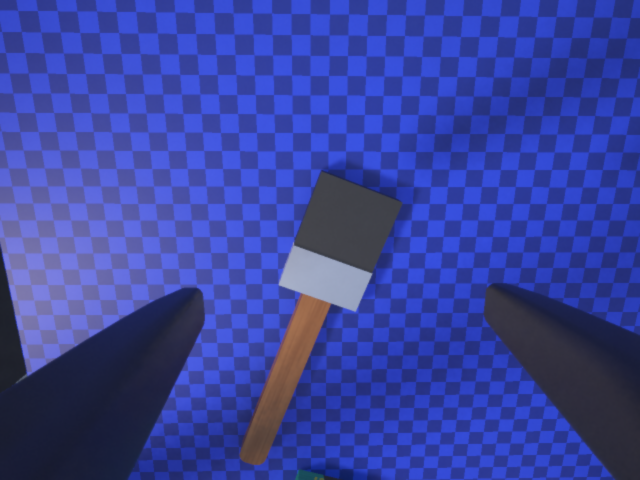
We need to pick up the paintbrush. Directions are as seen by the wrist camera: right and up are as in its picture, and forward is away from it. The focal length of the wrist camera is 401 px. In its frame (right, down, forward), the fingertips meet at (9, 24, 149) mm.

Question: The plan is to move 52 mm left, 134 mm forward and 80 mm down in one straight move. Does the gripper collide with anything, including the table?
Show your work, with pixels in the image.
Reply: Path of the gripper's tip: (345, 303) to (258, 387)
Height above the table: 99 mm to -11 mm
After 148 mm, a finger hits the table at (341, 373).
Answer: Yes.
